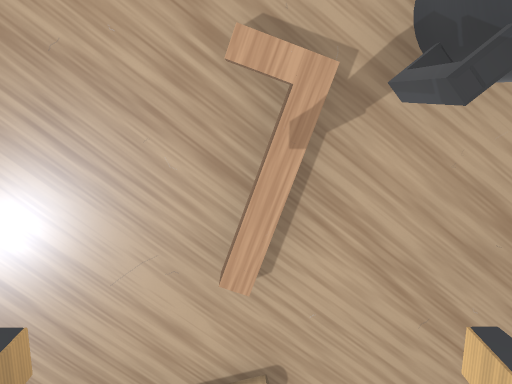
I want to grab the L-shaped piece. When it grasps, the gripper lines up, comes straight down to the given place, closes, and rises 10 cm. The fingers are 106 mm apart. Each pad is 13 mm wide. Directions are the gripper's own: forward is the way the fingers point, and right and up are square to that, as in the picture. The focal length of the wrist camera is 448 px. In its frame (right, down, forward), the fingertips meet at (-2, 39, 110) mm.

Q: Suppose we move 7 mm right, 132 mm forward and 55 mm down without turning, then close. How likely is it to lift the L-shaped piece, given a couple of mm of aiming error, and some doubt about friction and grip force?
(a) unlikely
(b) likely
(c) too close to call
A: a
